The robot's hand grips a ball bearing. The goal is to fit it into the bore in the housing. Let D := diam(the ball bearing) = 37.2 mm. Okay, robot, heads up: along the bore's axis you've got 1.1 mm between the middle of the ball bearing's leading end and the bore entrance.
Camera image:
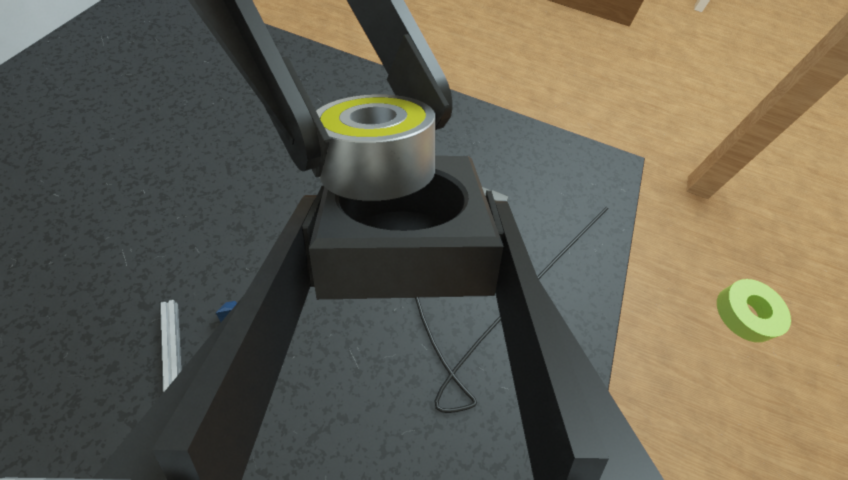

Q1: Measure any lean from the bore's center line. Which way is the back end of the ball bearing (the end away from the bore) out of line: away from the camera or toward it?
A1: Toward it

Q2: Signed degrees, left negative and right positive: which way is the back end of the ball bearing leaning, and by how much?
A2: -3°

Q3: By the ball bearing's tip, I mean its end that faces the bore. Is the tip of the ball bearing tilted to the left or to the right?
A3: The tip is tilted to the right.

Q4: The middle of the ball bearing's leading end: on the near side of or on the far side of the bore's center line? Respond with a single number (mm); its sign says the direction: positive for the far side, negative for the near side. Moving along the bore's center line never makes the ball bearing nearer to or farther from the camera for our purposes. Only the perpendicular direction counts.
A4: 13.2

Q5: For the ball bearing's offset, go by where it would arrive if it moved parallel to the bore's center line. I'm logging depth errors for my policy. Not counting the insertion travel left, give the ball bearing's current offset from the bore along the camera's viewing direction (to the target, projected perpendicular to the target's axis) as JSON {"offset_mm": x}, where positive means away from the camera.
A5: {"offset_mm": 13.2}

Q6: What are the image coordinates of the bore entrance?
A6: (402, 193)

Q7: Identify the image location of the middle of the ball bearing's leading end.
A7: (377, 170)

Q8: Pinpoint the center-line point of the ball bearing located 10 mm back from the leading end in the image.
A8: (375, 141)

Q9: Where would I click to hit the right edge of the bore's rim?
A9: (464, 192)

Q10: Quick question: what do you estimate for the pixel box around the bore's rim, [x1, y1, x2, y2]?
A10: [338, 165, 464, 228]

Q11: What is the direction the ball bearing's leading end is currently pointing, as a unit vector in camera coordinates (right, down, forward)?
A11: [0.01, 0.80, 0.60]

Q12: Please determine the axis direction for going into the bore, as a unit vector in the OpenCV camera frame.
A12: [-0.04, 0.81, 0.58]

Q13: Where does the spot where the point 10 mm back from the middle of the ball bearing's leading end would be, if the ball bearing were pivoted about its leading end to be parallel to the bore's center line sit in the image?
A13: (376, 141)

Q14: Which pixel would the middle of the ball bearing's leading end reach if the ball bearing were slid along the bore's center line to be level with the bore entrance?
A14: (377, 173)
